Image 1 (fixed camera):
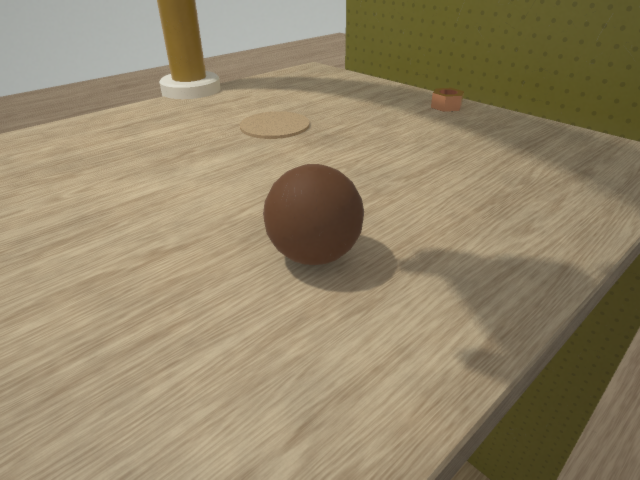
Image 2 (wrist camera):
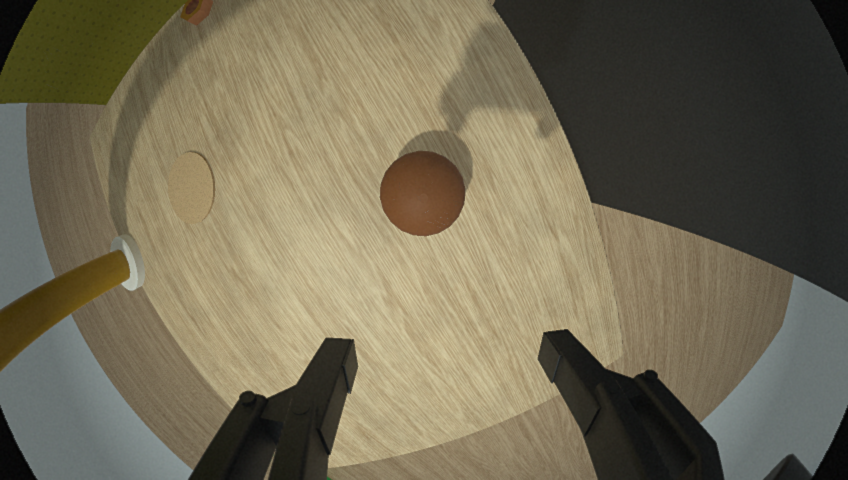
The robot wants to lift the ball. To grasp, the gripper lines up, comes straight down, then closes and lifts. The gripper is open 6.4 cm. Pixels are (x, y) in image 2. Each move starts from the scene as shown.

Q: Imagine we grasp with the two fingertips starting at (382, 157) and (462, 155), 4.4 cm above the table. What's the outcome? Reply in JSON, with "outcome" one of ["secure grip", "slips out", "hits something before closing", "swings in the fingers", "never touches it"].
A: {"outcome": "slips out"}

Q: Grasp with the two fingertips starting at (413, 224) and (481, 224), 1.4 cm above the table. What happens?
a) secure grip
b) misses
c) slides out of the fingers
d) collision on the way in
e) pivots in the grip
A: d
